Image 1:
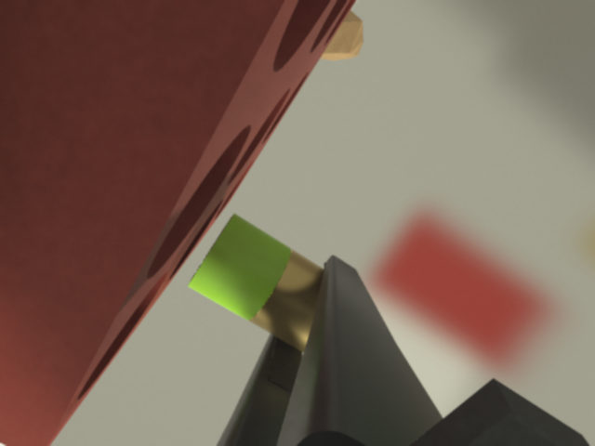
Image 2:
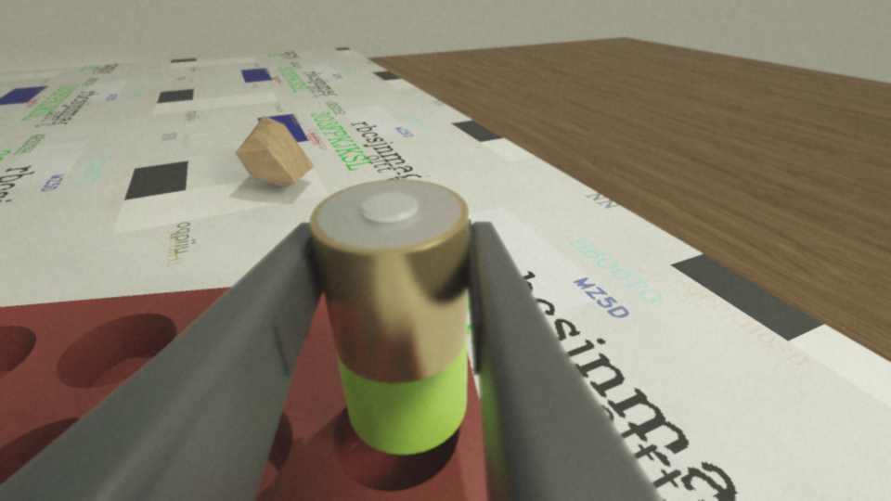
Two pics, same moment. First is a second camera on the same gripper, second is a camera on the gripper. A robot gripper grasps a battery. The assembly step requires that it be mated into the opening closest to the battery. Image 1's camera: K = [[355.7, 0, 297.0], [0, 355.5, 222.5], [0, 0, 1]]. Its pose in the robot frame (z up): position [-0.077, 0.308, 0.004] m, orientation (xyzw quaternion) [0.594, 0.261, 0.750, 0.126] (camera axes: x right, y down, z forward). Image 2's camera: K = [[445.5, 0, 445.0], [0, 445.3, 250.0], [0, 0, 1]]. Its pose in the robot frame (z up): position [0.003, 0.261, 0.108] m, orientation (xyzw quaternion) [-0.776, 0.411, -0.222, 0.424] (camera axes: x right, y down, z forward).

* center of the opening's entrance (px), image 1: (197, 238)
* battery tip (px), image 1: (210, 248)
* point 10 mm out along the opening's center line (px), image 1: (220, 253)
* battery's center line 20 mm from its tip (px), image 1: (254, 274)
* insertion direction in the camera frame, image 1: [-0.83, -0.54, -0.16]
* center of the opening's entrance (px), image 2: (396, 429)
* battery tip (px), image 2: (408, 401)
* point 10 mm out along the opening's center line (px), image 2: (394, 406)
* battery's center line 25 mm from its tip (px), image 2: (401, 336)
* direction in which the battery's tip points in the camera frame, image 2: [0.02, 0.84, 0.54]
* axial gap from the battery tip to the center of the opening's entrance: 0.6 cm
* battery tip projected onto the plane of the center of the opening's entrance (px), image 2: (409, 415)
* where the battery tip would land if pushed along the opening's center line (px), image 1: (197, 240)
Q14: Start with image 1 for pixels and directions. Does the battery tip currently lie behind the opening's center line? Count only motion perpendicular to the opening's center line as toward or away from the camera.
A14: yes
